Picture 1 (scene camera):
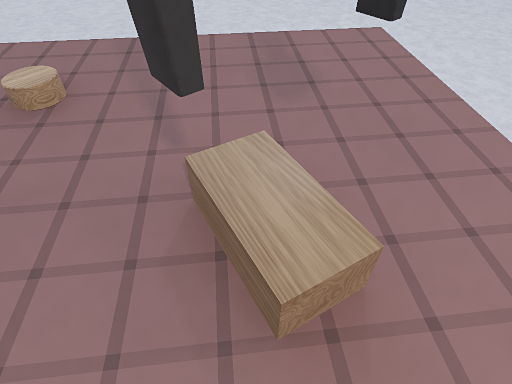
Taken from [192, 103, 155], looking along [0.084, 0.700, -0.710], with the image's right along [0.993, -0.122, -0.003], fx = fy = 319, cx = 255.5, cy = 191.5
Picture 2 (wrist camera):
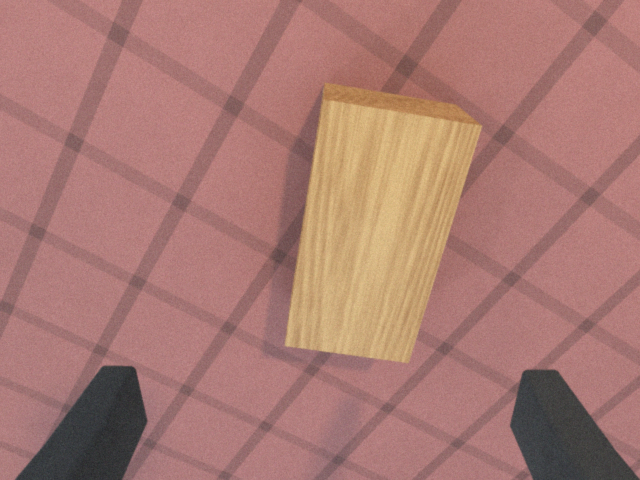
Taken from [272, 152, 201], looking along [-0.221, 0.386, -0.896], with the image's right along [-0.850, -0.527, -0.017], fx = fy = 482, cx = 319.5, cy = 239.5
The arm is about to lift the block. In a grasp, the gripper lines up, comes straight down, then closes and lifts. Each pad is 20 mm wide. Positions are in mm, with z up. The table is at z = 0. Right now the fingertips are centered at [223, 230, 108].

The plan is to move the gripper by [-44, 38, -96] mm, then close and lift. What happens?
It slips out as the fingers close.
